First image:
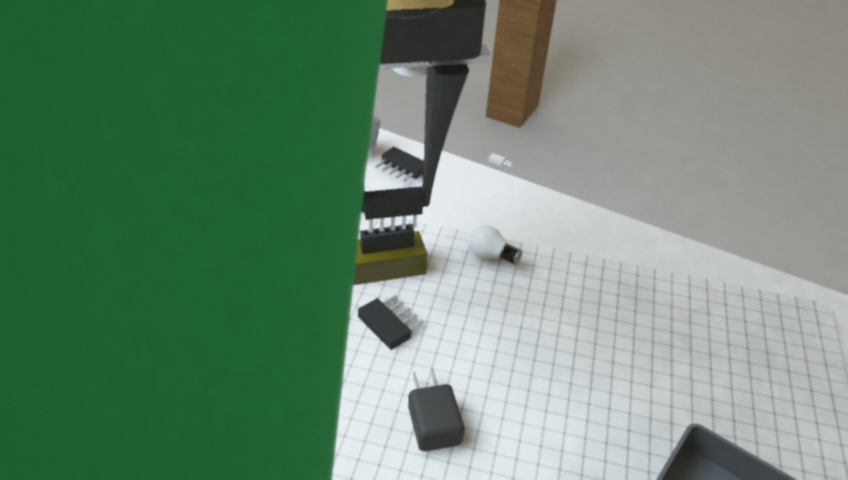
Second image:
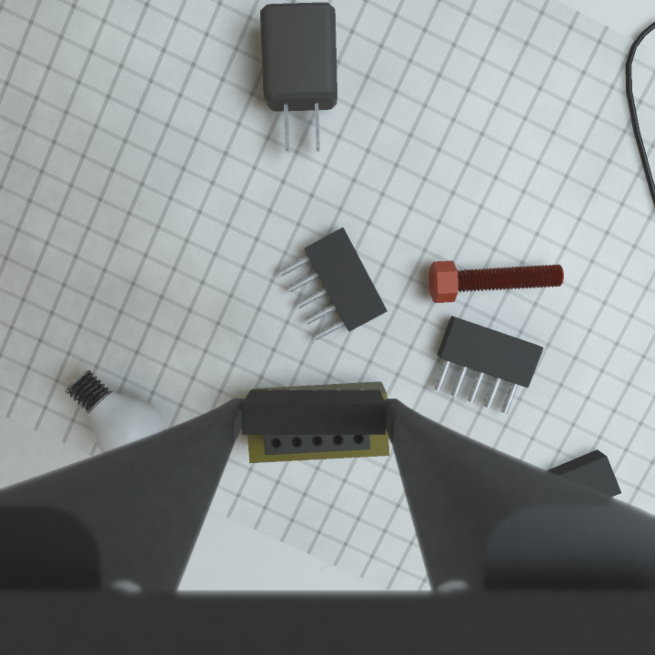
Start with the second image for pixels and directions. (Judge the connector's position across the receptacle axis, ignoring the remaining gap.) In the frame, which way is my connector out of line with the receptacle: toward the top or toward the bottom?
top
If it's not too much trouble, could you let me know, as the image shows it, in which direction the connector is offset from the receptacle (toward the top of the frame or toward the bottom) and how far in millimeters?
Toward the top of the frame, 24 mm
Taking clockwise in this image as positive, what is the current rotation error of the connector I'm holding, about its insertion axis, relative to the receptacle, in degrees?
+3°
